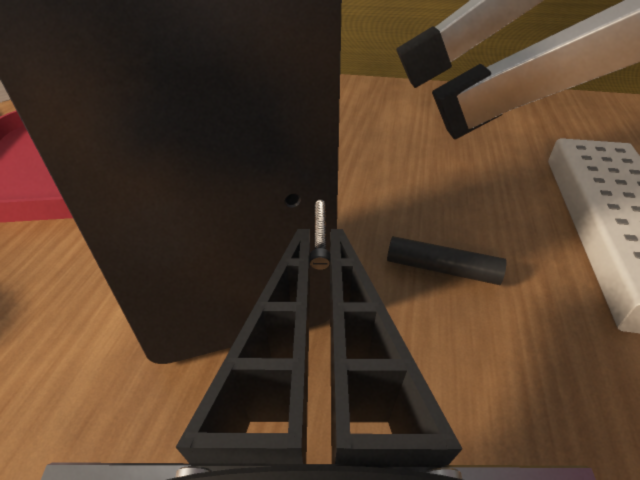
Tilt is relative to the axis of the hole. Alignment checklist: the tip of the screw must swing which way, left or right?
left
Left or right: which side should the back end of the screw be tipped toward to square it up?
Right
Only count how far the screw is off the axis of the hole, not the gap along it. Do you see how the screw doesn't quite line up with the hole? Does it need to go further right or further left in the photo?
It needs to go further left.
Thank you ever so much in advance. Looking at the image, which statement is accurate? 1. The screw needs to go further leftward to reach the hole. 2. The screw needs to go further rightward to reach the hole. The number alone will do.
1
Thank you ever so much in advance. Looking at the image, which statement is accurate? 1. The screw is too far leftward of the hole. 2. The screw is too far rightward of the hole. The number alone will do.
2
